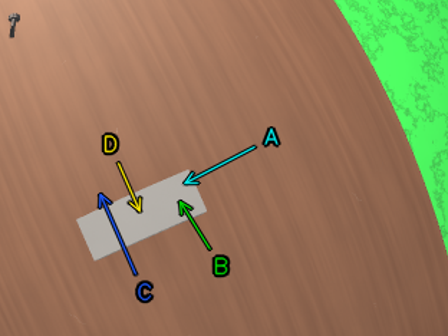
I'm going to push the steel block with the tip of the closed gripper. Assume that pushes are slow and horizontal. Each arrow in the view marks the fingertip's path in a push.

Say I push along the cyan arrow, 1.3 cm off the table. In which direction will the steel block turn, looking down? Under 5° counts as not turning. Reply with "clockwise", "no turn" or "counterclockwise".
no turn
